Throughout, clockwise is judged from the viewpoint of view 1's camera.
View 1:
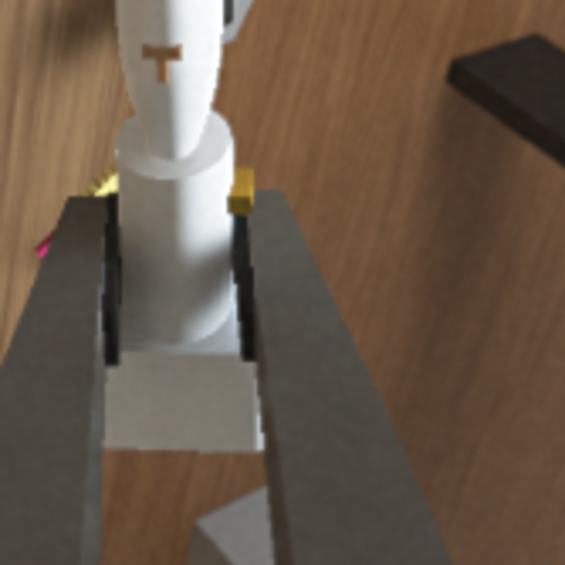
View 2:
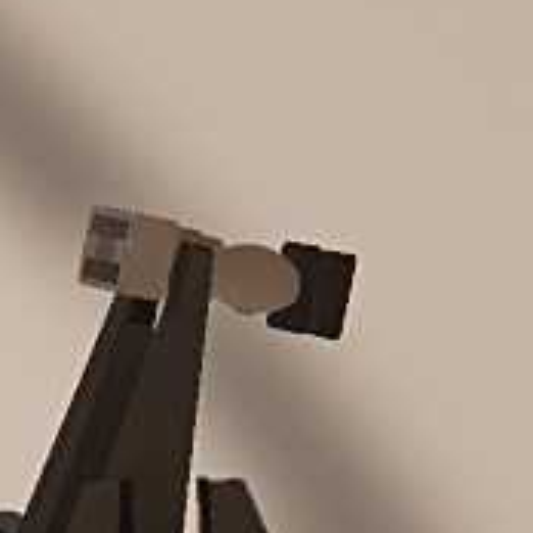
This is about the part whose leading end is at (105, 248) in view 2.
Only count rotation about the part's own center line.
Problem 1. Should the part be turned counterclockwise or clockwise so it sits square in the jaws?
Counterclockwise
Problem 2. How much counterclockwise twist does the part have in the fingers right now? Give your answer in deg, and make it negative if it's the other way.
-5
